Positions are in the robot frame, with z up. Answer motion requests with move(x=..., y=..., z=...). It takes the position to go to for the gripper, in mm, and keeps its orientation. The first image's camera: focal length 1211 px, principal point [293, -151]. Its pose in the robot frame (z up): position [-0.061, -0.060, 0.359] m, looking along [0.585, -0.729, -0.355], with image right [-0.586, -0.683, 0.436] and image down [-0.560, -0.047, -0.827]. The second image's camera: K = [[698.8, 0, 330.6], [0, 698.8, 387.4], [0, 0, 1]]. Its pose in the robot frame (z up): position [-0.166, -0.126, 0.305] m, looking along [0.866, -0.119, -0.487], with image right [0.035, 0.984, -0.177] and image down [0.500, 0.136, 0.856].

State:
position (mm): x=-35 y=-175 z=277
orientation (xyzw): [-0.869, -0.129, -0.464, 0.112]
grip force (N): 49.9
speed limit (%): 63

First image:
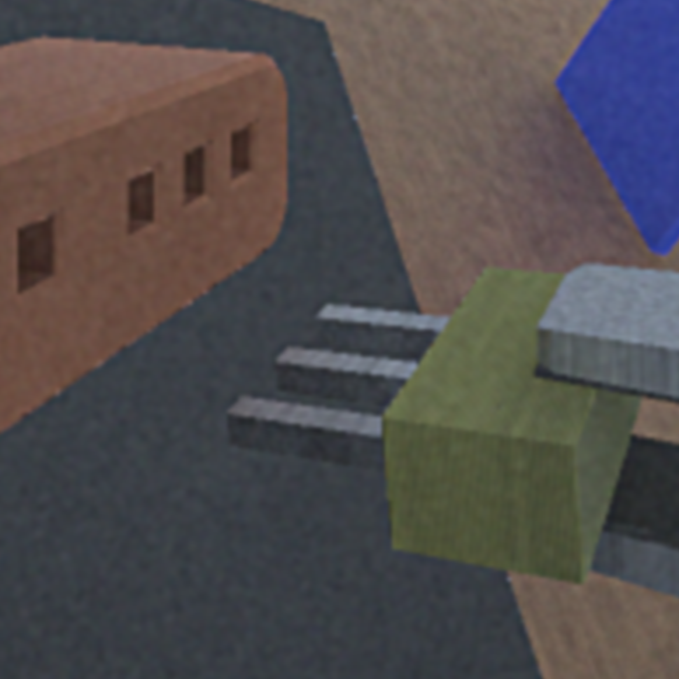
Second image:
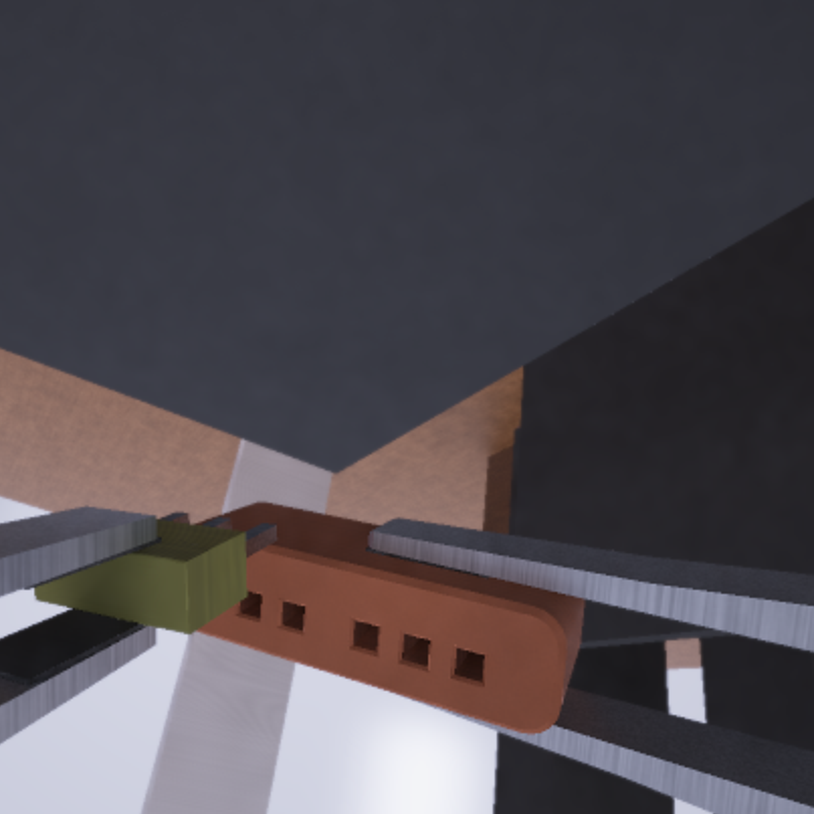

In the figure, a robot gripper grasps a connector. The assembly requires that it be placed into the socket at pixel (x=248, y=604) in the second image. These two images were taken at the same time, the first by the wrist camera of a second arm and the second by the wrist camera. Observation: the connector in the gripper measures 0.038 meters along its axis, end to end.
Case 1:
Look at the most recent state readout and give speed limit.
63%
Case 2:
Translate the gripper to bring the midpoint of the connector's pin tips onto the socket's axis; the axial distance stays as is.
move(x=-23, y=-172, z=295)
